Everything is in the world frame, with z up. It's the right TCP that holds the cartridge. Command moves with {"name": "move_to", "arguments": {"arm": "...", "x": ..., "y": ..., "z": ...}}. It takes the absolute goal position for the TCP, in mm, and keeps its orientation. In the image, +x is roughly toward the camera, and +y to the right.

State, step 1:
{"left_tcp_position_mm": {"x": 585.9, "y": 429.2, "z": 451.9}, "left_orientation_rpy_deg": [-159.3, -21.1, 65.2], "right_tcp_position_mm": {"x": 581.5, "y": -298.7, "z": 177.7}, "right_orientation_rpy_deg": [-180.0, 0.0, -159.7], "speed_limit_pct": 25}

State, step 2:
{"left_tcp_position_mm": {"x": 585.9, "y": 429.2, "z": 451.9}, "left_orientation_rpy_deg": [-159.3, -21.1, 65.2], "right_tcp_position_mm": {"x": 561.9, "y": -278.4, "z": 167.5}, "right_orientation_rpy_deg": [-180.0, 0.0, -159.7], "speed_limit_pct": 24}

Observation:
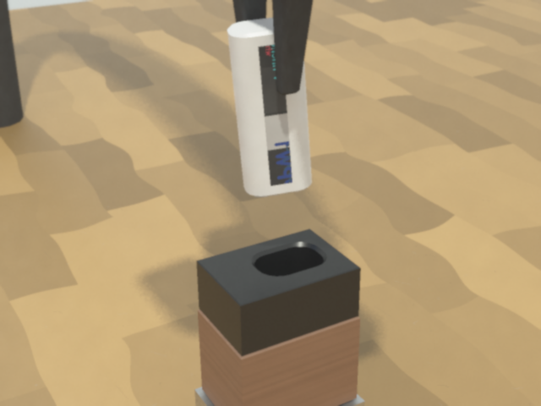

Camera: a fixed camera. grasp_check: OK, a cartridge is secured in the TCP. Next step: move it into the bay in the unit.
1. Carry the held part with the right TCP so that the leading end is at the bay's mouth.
{"name": "move_to", "arguments": {"arm": "right", "x": 572.5, "y": -275.5, "z": 138.3}}
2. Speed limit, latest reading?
24%
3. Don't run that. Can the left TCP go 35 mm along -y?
{"name": "move_to", "arguments": {"arm": "left", "x": 585.9, "y": 394.2, "z": 451.9}}
